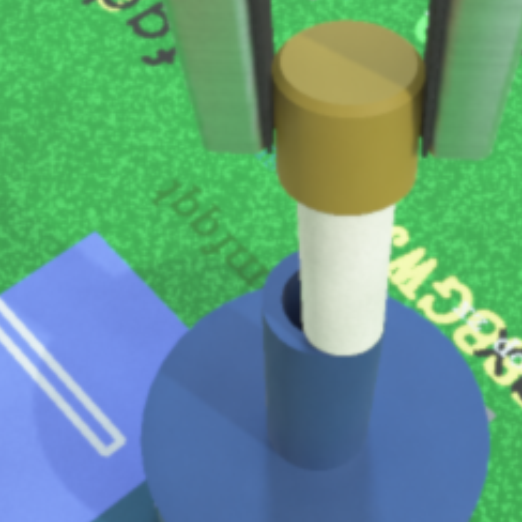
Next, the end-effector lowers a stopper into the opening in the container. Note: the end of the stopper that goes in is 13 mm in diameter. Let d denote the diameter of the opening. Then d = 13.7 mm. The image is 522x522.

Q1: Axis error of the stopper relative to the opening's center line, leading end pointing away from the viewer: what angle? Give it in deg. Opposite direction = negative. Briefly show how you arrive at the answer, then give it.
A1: If it were straight, the stopper would be seen about 30° from end-on
It's seen about 41° from end-on
Its upper end leans 41 - 30 = 11° away from the viewer, so its leading end points toward the viewer
Answer: -11
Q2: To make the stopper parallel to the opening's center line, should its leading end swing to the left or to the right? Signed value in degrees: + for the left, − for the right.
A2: 3
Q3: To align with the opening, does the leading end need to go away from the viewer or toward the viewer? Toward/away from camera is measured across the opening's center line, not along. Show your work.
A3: Leading end at (343, 324), opening at (325, 299)
Gap along the axis ≈ 1.4 mm
Pushed straight in, it lands at (342, 329)
Its miss has a component of 27.7 px toward the viewer
Scale that way ≈ 5.62 px/mm
Offset = 27.7 / 5.62 = 4.9 mm
Answer: away
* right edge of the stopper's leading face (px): (382, 326)
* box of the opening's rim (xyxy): [281, 262, 369, 338]
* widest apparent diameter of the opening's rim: 88 px
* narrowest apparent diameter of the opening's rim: 75 px
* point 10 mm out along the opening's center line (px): (327, 264)
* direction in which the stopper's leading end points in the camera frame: [-0.03, 0.59, 0.81]
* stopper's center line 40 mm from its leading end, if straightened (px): (359, 159)
